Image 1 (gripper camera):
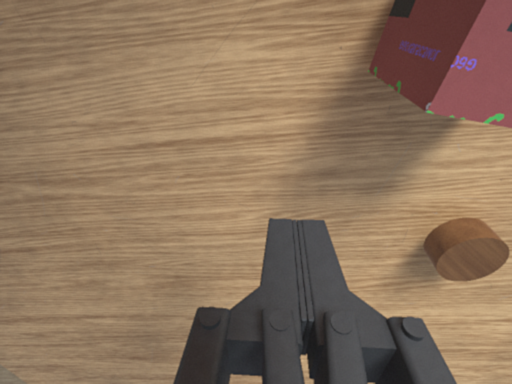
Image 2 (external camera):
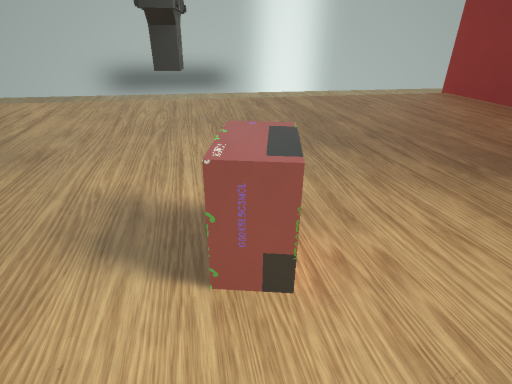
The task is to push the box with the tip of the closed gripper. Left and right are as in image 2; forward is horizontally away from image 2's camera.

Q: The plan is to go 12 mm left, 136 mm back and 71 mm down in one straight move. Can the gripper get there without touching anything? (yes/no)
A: yes
